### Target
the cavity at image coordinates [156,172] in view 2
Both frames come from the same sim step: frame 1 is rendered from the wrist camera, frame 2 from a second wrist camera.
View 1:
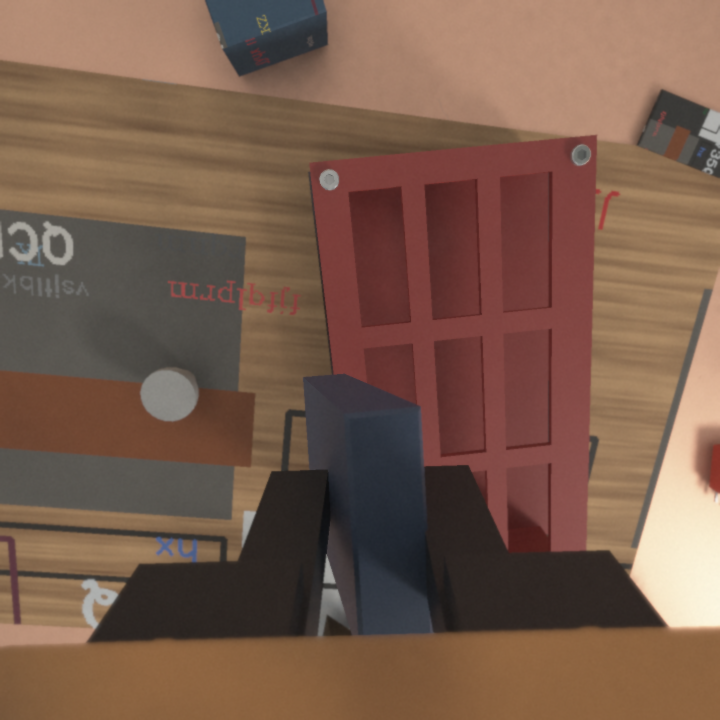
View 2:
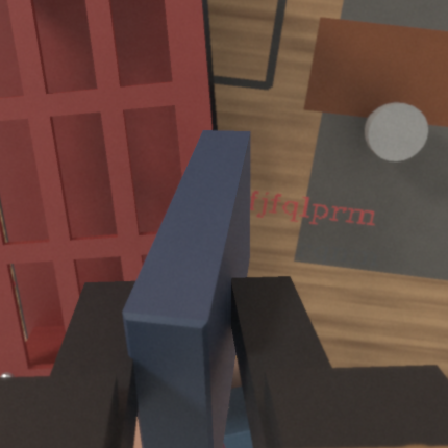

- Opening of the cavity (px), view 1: (393, 405)
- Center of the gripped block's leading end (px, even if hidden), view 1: (327, 440)
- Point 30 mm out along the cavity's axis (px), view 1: (405, 442)
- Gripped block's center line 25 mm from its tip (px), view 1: (342, 462)
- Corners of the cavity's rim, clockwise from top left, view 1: (363, 348), (412, 343), (421, 459), (375, 464)
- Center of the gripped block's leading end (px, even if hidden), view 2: (228, 194)
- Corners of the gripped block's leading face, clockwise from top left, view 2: (206, 131), (247, 132), (247, 252), (210, 249)
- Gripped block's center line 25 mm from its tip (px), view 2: (214, 248)
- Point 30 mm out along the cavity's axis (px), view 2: (145, 204)
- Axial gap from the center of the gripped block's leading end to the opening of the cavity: 24.8 mm
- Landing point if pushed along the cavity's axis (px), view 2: (224, 170)
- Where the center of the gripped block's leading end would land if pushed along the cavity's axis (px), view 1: (329, 410)
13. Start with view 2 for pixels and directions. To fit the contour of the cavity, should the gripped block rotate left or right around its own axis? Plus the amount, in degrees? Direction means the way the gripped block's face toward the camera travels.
3° left
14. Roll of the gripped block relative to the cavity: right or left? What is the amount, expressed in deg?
3° right
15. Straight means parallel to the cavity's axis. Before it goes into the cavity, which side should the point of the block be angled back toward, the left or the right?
It should be angled back toward the left.
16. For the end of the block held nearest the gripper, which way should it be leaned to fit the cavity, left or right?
right
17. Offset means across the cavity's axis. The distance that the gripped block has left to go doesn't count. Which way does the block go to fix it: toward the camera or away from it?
Away from the camera, 3.2 mm.
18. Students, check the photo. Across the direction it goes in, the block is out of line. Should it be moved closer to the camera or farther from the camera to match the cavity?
Farther
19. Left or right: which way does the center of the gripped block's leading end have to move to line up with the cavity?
Left
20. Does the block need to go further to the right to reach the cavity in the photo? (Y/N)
N
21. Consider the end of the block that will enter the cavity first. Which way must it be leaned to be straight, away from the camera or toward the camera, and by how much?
Away from the camera, 12°
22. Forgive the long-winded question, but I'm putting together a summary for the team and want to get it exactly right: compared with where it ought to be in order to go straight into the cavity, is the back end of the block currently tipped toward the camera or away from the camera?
Away
